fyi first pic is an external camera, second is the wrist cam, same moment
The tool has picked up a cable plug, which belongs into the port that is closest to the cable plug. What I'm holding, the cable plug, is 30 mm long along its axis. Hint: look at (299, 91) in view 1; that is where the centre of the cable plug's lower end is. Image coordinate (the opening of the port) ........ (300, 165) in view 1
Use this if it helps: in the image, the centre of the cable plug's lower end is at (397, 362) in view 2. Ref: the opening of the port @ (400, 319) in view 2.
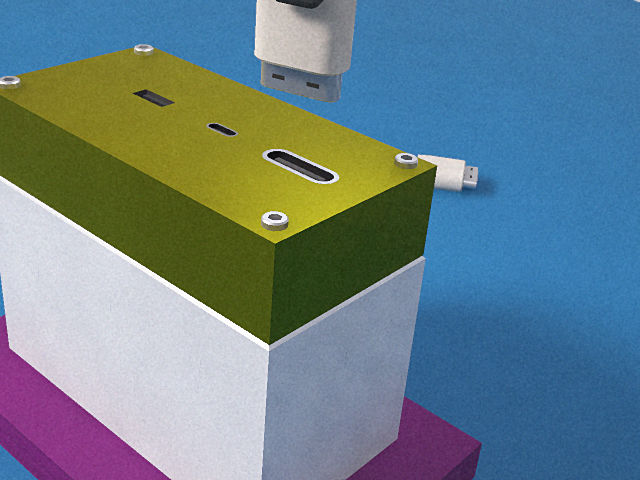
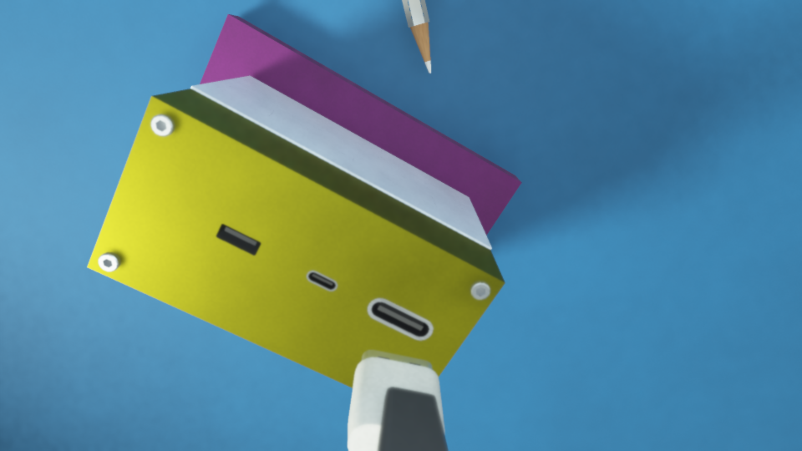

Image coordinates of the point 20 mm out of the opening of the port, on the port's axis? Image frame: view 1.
(305, 85)

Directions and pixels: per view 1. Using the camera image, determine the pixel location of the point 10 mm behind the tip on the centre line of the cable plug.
(302, 47)

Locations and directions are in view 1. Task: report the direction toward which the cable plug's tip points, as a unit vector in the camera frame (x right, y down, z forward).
[-0.08, 0.86, 0.50]

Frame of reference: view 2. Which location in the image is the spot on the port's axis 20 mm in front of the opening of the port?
(400, 358)

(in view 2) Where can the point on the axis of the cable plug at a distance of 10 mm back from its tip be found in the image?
(396, 386)

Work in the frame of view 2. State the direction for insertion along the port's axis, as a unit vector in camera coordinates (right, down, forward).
[0.00, -0.34, 0.94]

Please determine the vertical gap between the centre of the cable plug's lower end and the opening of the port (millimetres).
19.2

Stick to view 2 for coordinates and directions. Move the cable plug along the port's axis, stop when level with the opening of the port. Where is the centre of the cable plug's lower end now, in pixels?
(397, 324)

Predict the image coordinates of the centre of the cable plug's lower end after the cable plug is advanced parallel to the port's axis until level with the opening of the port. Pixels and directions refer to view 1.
(294, 168)

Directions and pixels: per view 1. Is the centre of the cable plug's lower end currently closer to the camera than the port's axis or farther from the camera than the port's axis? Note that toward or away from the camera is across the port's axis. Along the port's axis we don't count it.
closer

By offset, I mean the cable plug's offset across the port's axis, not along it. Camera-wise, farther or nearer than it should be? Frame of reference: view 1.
Nearer

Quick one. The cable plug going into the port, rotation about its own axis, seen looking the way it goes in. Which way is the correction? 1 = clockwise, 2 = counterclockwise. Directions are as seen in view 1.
1

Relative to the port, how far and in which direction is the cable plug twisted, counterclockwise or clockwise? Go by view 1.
It's twisted 16° counterclockwise.
